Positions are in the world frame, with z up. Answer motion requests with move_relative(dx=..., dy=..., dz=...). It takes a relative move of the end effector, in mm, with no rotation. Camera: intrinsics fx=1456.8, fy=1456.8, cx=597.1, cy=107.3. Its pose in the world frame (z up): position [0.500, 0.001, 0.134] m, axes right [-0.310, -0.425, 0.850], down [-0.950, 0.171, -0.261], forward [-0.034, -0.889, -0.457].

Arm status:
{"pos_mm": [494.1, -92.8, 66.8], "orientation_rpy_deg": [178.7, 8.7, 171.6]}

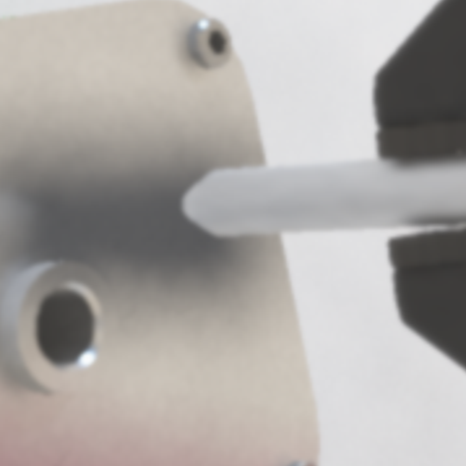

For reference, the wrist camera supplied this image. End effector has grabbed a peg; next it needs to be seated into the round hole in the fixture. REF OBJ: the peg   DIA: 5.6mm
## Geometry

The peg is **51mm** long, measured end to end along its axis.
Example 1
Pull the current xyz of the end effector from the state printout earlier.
[494.1, -92.8, 66.8]
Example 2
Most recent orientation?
[178.7, 8.7, 171.6]
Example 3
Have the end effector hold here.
move_relative(dx=0.0, dy=0.0, dz=0.0)
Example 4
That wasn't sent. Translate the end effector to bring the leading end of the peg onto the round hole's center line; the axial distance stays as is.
move_relative(dx=-7.6, dy=9.3, dz=-1.2)
